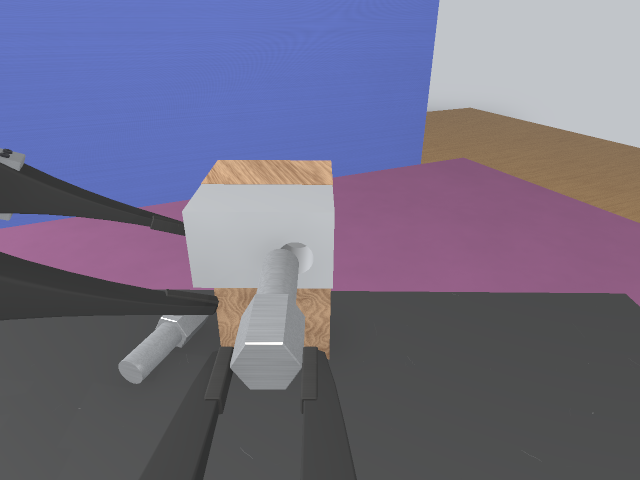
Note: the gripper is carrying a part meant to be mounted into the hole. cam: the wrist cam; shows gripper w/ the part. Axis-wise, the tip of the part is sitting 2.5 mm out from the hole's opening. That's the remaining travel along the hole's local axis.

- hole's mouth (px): [295, 258]
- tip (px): [281, 264]
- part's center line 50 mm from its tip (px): [271, 327]
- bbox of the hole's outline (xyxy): [277, 242, 313, 274]
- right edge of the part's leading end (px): [298, 266]
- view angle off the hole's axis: 30 degrees
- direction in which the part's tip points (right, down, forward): [0.00, -0.49, 0.87]
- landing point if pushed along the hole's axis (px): [281, 261]
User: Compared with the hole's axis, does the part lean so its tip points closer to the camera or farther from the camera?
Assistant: closer
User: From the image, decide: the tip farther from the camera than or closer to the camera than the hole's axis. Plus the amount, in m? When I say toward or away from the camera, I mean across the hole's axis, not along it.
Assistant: farther, 0.0030 m
